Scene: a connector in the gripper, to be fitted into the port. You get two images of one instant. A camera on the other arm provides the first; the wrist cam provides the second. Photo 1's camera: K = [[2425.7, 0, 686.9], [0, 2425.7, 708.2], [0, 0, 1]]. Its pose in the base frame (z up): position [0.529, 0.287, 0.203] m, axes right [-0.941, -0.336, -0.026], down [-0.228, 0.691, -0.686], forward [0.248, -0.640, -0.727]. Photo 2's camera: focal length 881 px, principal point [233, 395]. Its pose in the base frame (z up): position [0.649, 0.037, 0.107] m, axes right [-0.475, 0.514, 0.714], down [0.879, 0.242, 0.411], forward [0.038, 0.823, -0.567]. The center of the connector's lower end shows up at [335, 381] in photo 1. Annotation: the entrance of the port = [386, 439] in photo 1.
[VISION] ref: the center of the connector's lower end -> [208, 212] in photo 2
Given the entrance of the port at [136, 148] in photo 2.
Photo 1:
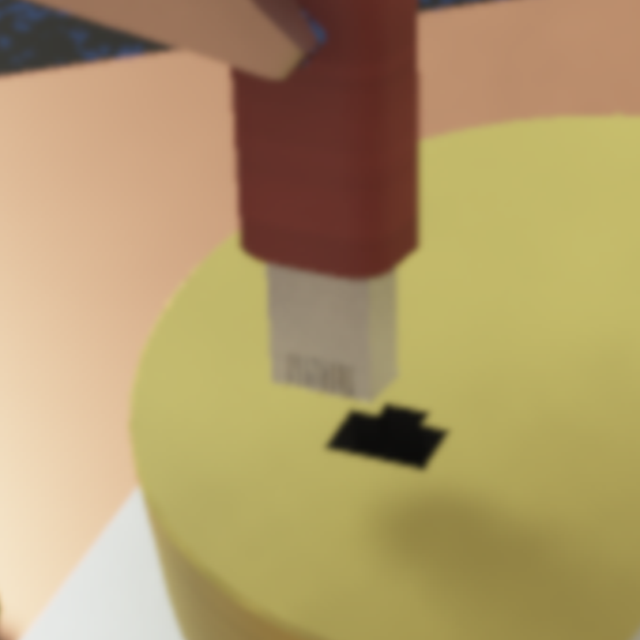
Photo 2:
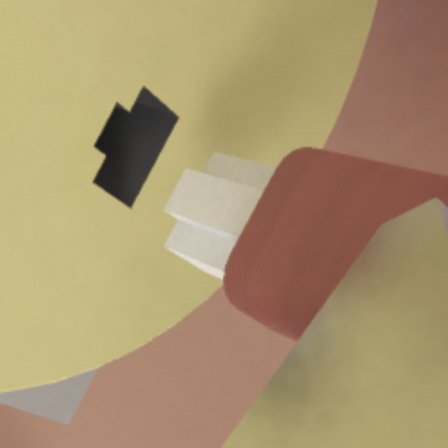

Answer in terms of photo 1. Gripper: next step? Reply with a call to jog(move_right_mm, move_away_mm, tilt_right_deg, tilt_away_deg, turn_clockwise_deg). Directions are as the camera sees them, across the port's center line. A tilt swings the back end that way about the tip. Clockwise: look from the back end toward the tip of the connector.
jog(4.5, 2.0, -7, -12, 0)
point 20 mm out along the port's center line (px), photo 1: [364, 292]
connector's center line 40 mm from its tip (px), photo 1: [323, 8]
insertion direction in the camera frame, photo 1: [0.03, 0.69, 0.73]
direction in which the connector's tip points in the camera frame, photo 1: [-0.05, 0.83, 0.56]
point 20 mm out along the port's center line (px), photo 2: [265, 198]
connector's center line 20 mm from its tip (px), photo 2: [325, 253]
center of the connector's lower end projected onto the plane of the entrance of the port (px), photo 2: [146, 186]
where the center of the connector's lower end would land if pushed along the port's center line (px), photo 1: [347, 457]
